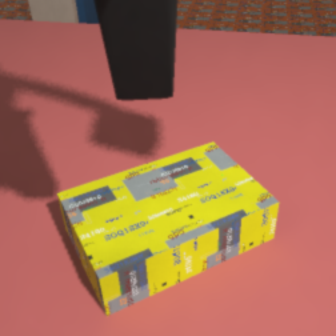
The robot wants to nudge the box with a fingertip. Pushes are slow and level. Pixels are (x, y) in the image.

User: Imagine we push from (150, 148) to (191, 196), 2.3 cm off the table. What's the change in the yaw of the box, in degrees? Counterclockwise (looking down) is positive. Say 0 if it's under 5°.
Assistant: -29
